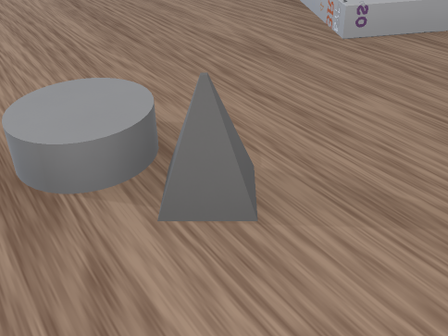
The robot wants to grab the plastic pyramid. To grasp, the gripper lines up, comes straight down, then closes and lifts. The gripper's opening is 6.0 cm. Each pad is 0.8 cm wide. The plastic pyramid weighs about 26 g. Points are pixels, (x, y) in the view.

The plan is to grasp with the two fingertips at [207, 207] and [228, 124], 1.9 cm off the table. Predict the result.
It's held firmly, and lifts cleanly.
